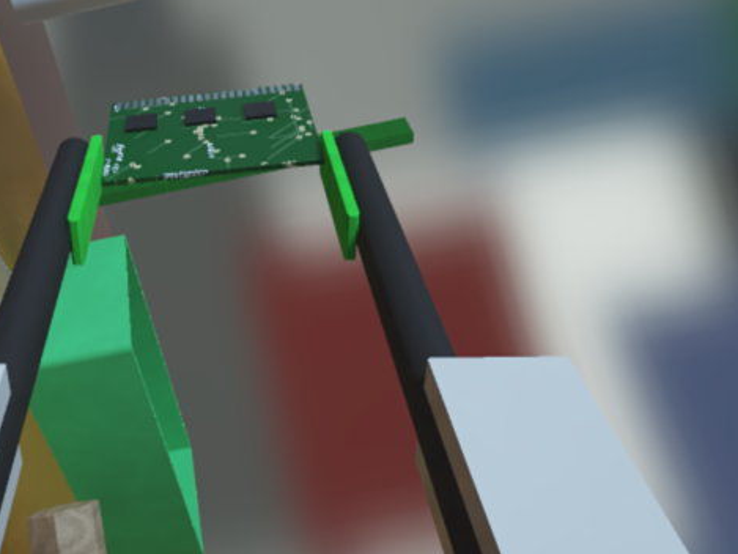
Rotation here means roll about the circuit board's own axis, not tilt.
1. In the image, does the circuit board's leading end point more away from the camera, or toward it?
Away
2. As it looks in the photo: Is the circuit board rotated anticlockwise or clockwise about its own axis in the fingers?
Anticlockwise
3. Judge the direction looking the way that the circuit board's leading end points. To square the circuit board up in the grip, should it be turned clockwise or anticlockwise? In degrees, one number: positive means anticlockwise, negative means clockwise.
-4
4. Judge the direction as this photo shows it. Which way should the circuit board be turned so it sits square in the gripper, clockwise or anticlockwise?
Clockwise
